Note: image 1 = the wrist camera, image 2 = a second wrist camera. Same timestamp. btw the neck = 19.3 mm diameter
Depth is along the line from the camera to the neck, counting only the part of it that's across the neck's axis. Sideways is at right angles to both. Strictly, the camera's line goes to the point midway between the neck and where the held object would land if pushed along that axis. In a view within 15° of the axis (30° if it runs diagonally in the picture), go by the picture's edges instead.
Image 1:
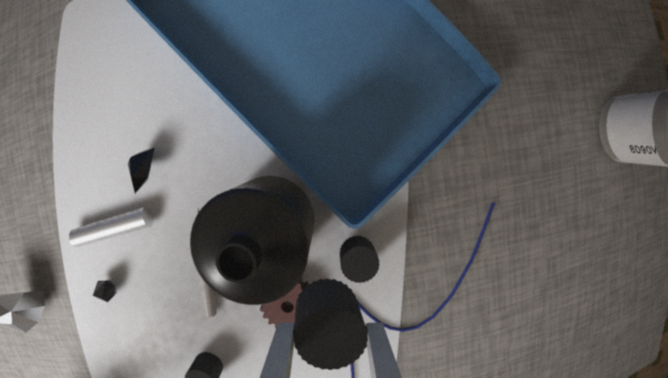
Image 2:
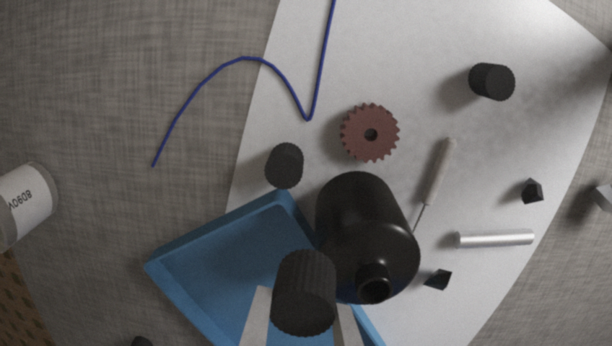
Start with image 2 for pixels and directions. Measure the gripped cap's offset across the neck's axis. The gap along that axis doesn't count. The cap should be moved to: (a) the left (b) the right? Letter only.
b
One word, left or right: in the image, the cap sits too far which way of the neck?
left
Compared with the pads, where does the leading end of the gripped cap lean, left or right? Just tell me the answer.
Right
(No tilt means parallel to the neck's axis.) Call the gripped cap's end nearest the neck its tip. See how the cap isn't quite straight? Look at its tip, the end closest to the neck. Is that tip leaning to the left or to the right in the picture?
Right
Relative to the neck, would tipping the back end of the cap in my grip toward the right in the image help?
Yes
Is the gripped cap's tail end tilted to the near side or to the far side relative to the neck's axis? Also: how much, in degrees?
1° to the near side
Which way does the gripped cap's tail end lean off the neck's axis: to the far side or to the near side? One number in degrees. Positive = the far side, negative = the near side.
-1
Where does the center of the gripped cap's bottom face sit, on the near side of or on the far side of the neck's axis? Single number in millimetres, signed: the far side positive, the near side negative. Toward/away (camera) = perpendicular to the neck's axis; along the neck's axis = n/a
-29.1
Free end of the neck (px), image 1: (235, 263)
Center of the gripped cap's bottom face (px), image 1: (326, 306)
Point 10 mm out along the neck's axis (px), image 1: (229, 271)
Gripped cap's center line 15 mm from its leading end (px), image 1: (329, 323)
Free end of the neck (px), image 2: (375, 292)
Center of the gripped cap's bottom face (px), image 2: (307, 272)
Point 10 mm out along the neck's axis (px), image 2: (377, 305)
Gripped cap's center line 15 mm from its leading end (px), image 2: (304, 294)
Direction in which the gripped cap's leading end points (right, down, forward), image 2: [0.09, -0.34, 0.94]
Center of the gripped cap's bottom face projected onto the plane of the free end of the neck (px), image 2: (307, 255)
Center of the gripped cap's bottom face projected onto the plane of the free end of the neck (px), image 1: (326, 293)
